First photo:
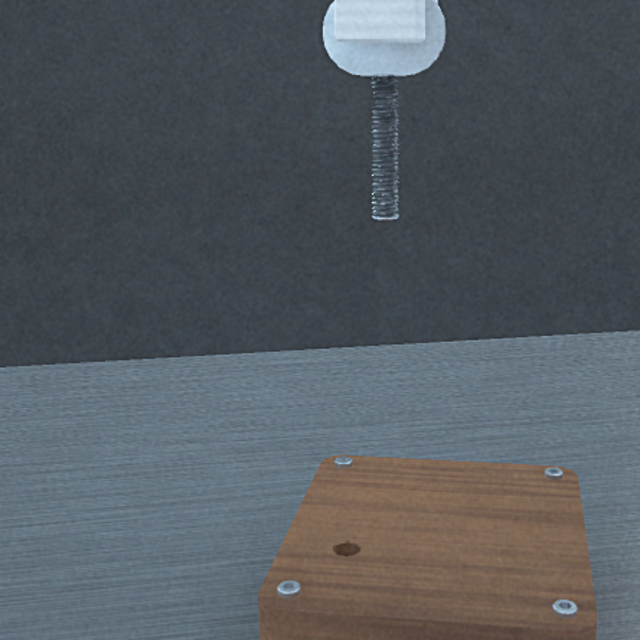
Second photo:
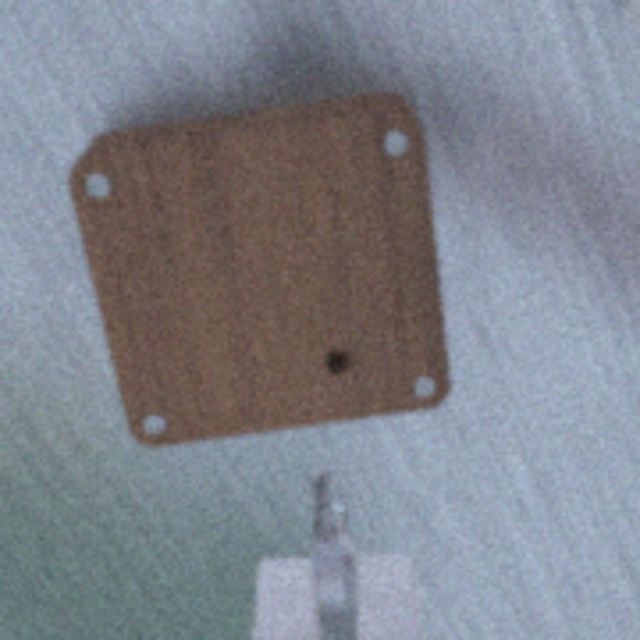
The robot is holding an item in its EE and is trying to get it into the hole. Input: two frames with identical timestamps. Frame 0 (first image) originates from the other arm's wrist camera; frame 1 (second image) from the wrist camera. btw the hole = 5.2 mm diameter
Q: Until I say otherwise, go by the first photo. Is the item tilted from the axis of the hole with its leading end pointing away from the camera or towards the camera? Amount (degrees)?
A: 1 degree away

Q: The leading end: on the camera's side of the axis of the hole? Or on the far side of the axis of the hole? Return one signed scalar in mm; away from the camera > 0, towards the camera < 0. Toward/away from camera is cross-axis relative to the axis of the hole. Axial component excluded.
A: 1

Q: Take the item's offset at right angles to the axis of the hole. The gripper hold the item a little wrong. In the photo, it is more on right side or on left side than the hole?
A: Right side

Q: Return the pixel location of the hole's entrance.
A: (346, 548)

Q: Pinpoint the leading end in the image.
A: (385, 217)

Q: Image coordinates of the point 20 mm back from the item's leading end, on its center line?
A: (384, 105)

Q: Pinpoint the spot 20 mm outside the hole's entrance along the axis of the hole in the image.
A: (345, 453)

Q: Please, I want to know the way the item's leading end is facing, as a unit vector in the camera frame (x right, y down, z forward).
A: [0.01, 0.97, 0.23]

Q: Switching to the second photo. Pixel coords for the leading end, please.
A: (328, 487)

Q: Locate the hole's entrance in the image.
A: (337, 362)

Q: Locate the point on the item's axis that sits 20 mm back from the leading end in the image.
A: (333, 561)

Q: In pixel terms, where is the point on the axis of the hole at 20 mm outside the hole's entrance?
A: (340, 403)

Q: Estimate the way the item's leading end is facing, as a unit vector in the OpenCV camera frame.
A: [-0.06, -0.45, 0.89]

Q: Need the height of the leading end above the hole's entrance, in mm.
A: 65

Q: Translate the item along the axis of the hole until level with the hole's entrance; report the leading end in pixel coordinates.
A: (320, 328)

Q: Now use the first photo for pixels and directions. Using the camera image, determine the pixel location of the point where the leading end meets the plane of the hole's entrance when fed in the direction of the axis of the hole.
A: (386, 545)
